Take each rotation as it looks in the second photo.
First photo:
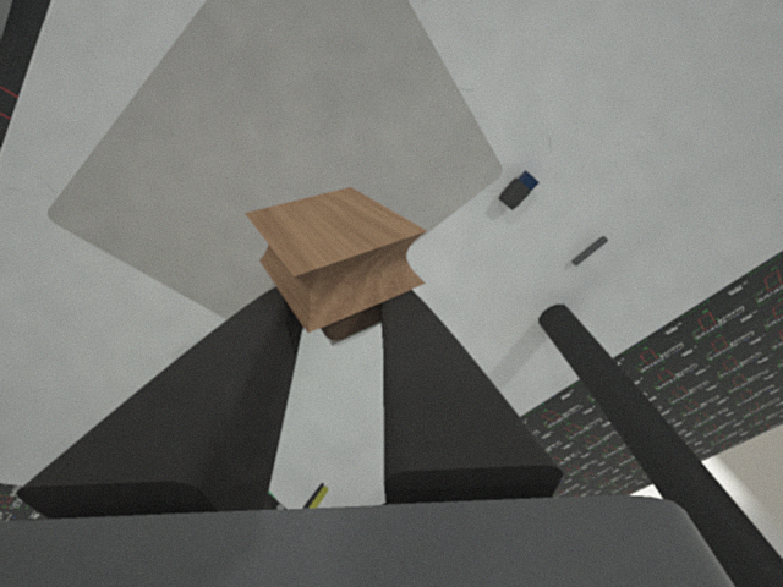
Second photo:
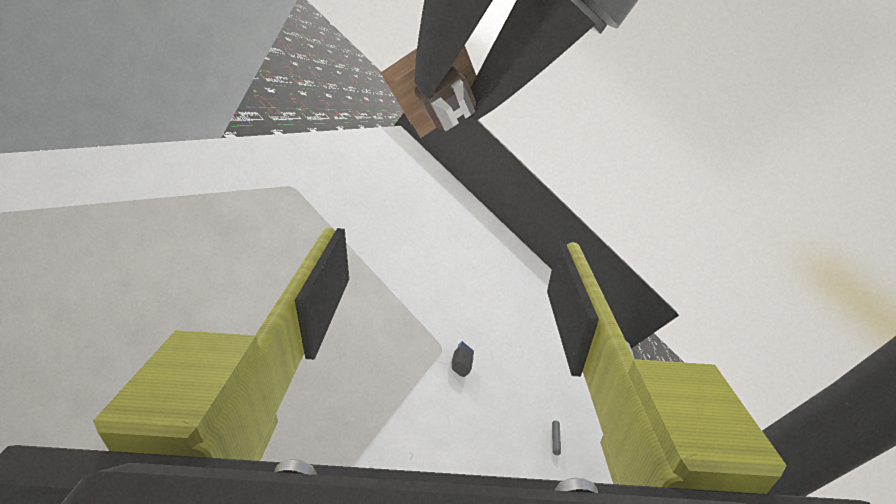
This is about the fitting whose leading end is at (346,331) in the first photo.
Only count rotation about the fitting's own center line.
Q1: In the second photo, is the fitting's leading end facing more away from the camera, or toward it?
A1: toward
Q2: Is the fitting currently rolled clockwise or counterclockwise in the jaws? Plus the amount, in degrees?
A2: clockwise, 31.3°
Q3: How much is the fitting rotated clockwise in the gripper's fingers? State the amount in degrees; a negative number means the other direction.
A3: 31.3
